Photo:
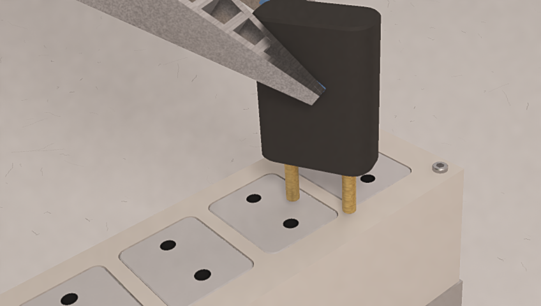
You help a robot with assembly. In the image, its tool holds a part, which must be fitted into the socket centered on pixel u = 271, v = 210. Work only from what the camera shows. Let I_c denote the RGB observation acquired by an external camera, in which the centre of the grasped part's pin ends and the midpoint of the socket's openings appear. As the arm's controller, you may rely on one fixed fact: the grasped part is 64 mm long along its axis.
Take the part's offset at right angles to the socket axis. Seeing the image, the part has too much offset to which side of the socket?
The right

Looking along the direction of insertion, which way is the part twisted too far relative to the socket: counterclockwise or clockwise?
counterclockwise

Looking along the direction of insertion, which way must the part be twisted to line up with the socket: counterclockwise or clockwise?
clockwise

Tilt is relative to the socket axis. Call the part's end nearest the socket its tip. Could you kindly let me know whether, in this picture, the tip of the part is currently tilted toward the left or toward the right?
The tip is tilted toward the left.

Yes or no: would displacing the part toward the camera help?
No
